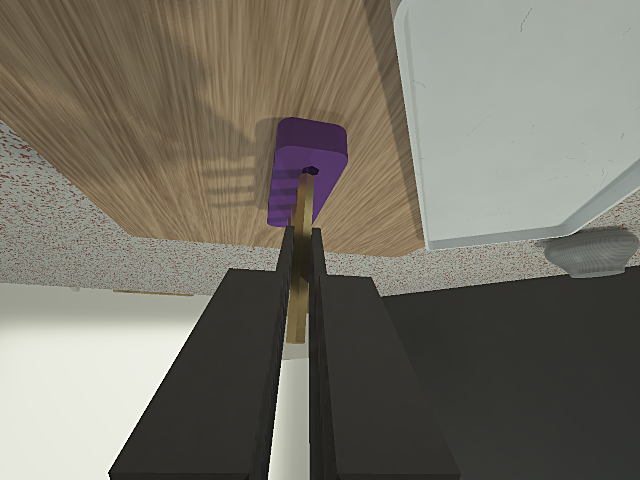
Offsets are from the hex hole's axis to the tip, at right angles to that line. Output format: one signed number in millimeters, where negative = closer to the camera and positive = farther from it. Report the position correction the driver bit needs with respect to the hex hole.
-2.1
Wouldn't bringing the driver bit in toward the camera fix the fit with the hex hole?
Yes
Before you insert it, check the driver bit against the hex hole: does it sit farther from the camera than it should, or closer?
Farther
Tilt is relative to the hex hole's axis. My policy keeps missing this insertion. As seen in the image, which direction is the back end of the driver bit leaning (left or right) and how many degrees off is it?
Left, 3 degrees
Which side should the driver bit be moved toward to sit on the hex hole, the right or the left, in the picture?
right
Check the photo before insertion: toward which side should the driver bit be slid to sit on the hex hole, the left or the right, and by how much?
The right, 1.8 mm
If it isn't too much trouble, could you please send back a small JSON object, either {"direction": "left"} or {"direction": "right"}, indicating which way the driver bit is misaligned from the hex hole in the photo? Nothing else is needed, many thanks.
{"direction": "left"}
